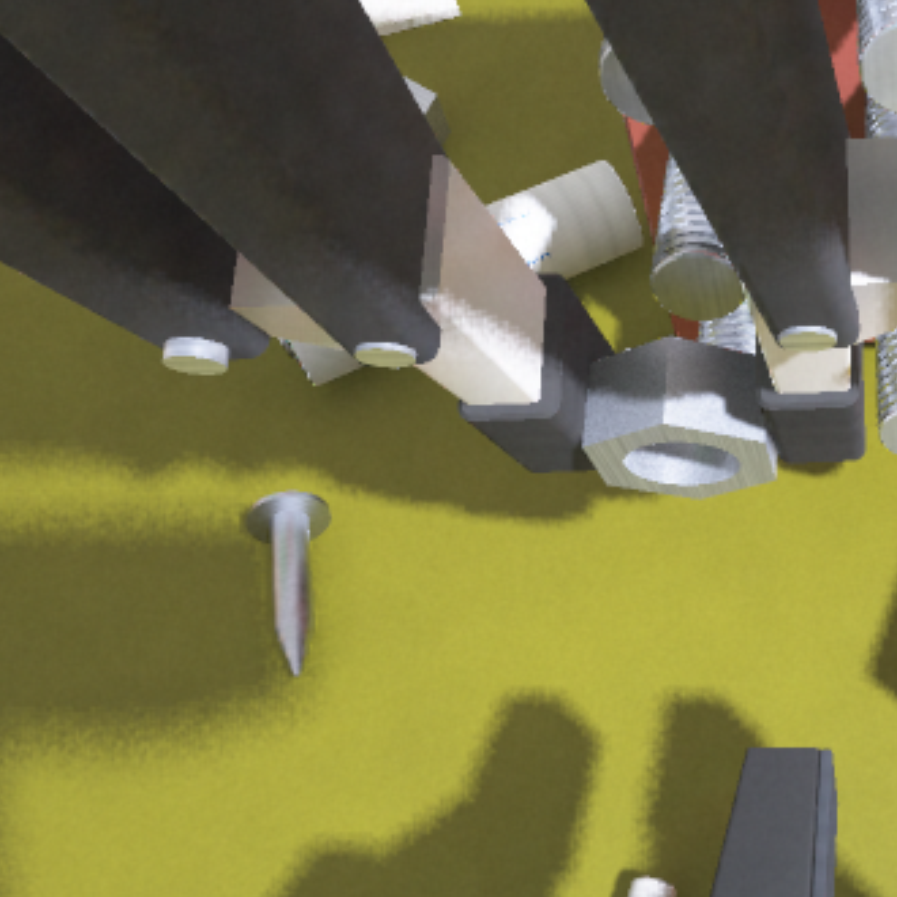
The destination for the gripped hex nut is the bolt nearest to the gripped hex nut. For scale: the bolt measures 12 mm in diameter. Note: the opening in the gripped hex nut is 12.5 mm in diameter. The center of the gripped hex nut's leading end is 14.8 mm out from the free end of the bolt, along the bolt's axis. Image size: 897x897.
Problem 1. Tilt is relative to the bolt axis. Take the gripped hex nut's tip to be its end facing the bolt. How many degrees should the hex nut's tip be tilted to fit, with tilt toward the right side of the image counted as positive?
3°
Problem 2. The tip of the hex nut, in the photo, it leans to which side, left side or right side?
left
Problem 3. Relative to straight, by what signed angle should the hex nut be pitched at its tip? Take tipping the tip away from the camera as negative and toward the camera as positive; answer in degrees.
-15°
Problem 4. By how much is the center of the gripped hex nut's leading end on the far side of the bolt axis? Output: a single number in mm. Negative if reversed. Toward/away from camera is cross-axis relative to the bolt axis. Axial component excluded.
0
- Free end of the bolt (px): (698, 289)
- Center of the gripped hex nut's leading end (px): (687, 380)
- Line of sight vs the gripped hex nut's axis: 64 degrees
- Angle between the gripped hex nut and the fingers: 83 degrees
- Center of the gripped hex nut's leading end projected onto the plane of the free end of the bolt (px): (697, 288)
